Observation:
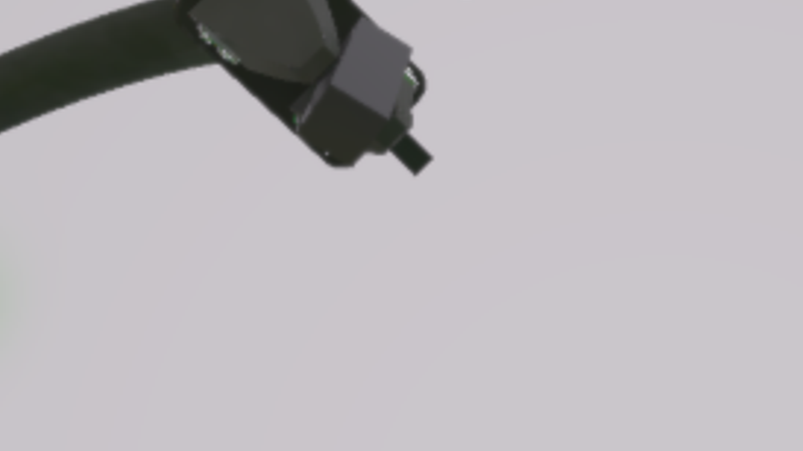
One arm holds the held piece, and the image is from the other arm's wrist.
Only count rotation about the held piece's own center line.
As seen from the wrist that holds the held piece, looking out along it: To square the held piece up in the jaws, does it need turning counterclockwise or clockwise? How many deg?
counterclockwise, 14°
